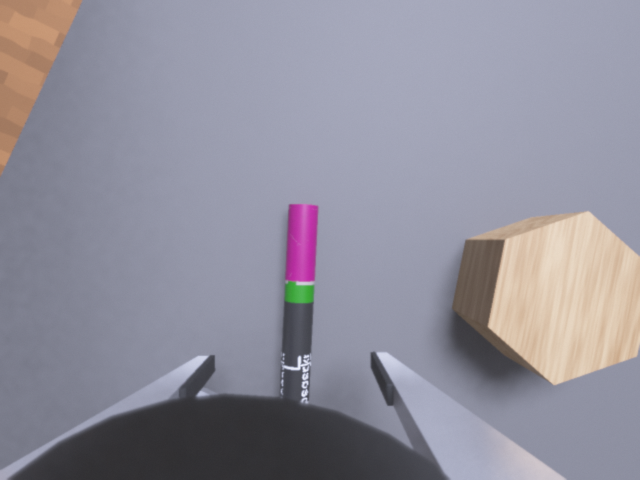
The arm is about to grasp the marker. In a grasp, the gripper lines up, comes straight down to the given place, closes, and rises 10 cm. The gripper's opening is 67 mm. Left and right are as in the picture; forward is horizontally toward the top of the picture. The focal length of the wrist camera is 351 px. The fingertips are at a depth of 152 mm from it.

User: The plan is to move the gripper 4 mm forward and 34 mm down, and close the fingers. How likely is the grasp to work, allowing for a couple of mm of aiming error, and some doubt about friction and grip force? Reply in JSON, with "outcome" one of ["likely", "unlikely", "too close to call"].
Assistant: {"outcome": "too close to call"}

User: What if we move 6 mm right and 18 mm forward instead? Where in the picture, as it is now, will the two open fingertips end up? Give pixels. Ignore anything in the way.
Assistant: [229, 321] and [384, 318]

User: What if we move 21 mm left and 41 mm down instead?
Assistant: [198, 336] and [321, 334]

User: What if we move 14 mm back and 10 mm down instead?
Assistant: [221, 385] and [367, 382]

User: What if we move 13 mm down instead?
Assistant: [223, 353] and [366, 350]

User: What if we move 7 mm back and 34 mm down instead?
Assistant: [233, 353] and [360, 350]
